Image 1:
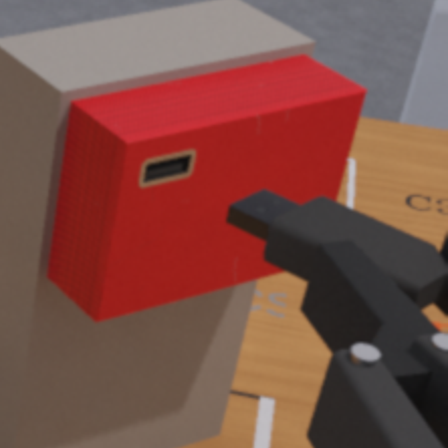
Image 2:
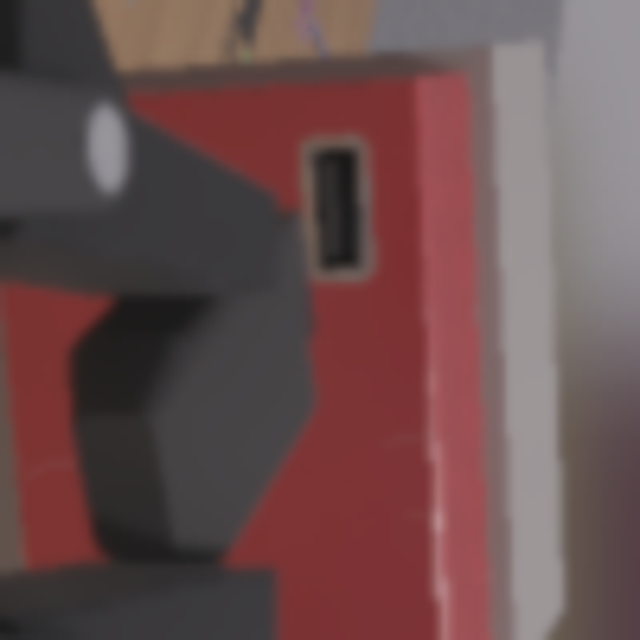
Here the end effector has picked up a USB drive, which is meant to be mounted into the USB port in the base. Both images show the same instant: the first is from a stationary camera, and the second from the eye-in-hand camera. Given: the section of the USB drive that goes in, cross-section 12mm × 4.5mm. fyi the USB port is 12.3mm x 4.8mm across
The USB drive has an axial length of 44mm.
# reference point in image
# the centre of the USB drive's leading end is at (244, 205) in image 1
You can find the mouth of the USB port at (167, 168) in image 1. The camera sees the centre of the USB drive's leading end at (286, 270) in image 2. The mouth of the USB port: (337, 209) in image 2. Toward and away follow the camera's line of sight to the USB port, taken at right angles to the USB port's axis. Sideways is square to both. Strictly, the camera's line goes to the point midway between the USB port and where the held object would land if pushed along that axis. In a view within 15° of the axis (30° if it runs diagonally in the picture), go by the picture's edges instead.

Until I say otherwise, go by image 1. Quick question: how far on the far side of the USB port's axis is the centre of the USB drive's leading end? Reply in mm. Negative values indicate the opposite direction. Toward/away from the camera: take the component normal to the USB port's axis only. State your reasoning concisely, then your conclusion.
Image 1: tip at (244, 205), USB port at (167, 168)
Image 2: tip at (286, 270), USB port at (337, 209)
Let g be the gap along the axis, d the offset away from image 1's camera, and s the offset downward in image 1
s ≈ -3.3 mm
In image 1 it looks 17.5 mm out along the axis: 0.74 g + 0.67 d = 17.5
In image 2 it looks 3.8 mm across the axis (down is positive): 0.6 d - 0.8 s = 3.8
Solving: g = 21.9 mm, d = 1.9 mm
Answer: 1.9

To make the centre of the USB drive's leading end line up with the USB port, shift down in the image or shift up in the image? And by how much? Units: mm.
Down, 3.3 mm

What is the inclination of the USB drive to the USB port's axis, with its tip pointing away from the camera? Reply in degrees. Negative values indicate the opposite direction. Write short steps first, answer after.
Tip at (244, 205)
30 mm back along its center line: (369, 263)
If it were straight, that would be at (343, 276)
The difference has a component of 14.8 px away from the camera
At about 2.94 px/mm, that's 14.8 / 2.94 = 5.0 mm
Its tail end leans asin(5.0 / 30) = 10° that way, so its tip points toward the camera
Answer: -10

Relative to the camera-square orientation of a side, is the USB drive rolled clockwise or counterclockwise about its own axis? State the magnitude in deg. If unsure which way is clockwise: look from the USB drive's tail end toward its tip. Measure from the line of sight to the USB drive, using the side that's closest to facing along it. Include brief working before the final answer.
Across its tip, its midline runs from (242, 214) to (246, 195)
Square to the camera, that would run from (239, 214) to (249, 195)
So it's rolled about 32° counterclockwise
Answer: Counterclockwise, 32°

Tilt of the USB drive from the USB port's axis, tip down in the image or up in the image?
Down

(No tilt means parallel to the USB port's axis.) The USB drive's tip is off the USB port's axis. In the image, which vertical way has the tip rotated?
Down

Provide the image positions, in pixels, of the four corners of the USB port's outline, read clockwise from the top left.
(146, 164), (191, 153), (188, 172), (142, 183)

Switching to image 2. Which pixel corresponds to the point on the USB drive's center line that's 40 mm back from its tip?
(140, 465)

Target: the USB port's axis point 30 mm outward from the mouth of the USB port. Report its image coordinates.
(238, 241)

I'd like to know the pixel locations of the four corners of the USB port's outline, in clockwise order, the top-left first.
(311, 149), (356, 147), (363, 269), (318, 270)

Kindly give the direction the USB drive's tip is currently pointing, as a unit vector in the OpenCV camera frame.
[0.28, -0.43, 0.86]

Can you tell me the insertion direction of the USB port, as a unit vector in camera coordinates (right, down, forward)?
[0.33, -0.21, 0.92]

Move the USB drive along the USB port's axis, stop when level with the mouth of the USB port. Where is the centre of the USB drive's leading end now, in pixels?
(353, 243)

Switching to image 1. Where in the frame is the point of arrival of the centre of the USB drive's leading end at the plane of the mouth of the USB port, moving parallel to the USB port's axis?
(181, 159)
